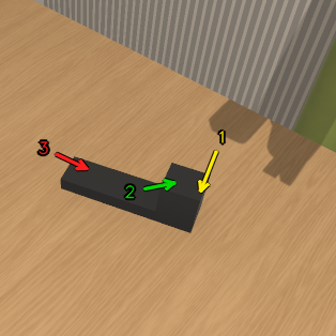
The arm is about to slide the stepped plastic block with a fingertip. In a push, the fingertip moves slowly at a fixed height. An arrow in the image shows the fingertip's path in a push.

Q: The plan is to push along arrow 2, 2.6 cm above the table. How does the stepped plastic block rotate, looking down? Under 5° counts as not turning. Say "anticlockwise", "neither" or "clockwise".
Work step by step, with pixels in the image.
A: The push goes from (144, 188) to (173, 183).
In the image, it goes mostly right.
The center of mass is at (149, 193). Projected to the push's height, it's at (150, 187).
The push's line passes through the center of mass.
Pushing right, through the center of mass, slides it with almost no turn.
Answer: neither
